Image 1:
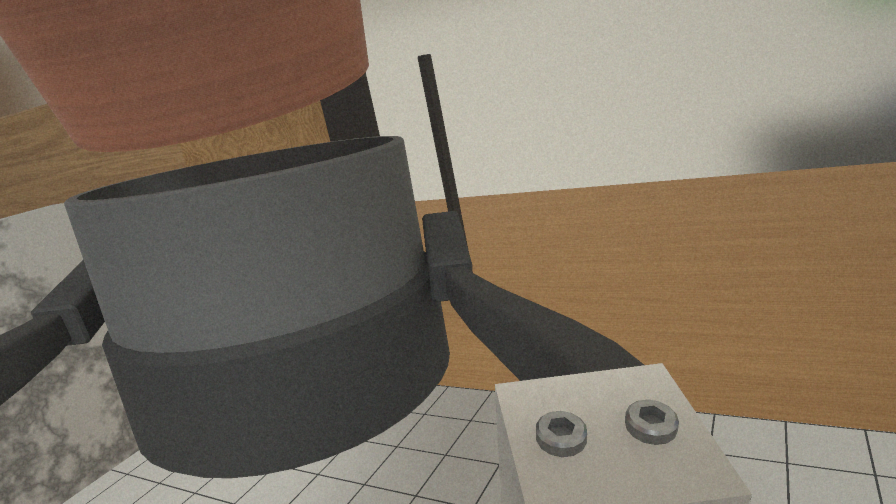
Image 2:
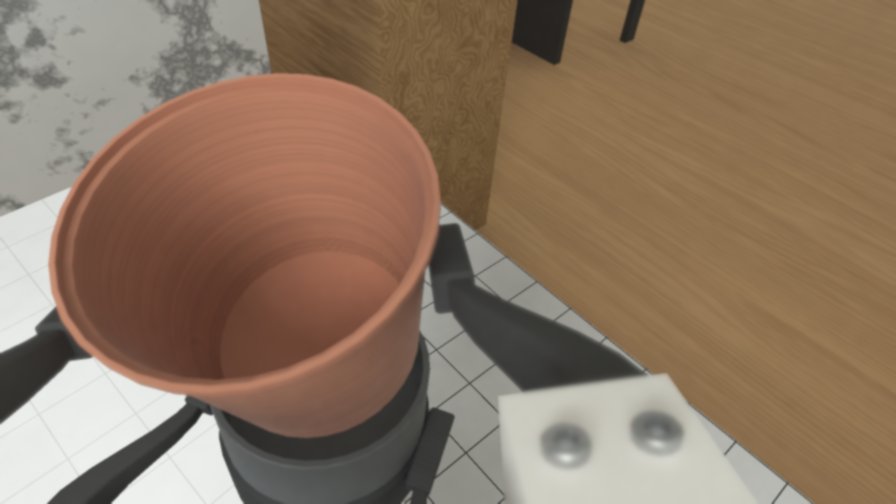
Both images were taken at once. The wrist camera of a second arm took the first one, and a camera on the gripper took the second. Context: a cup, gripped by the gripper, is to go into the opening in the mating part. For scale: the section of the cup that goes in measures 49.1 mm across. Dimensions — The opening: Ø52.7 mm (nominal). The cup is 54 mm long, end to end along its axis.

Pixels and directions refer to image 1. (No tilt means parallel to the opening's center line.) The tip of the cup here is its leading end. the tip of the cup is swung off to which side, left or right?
right
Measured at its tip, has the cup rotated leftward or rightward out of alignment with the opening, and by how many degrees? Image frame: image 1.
Rightward, 6.3°
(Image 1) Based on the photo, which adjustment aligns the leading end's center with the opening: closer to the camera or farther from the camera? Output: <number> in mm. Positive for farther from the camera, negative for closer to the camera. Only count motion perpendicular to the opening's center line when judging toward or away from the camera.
0
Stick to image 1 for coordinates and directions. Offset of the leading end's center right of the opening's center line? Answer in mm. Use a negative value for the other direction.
0
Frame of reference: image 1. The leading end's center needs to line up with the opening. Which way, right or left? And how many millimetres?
0 mm
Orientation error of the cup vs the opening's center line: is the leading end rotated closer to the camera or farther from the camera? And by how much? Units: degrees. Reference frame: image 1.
farther, 13.6°
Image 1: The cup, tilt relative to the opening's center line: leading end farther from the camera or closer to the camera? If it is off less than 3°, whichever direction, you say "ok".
farther
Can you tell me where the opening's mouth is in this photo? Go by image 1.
(246, 163)
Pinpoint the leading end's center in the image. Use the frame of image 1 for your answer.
(228, 94)
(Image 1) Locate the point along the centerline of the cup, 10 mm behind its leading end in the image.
(206, 33)
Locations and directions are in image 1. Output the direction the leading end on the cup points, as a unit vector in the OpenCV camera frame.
[0.18, 0.84, 0.51]
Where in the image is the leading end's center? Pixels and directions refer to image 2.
(319, 335)
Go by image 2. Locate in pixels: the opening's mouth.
(322, 362)
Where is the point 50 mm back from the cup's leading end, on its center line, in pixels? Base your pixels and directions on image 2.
(255, 218)
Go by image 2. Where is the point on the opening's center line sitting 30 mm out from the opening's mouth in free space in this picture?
(313, 286)
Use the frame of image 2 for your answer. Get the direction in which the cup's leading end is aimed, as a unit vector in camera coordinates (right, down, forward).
[0.03, 0.52, 0.85]
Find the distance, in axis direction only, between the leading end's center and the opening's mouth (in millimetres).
12 mm
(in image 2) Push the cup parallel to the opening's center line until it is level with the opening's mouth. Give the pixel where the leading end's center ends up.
(322, 363)
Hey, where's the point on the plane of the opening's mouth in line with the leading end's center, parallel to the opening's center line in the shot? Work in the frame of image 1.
(246, 163)
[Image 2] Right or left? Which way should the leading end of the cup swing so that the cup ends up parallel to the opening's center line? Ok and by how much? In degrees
left, 9.6°
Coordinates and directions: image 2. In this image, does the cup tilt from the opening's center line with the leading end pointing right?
yes
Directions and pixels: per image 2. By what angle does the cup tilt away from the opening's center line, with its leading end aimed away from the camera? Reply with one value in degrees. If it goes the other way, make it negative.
11.5
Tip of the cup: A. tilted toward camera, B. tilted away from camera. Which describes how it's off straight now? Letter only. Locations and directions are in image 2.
B
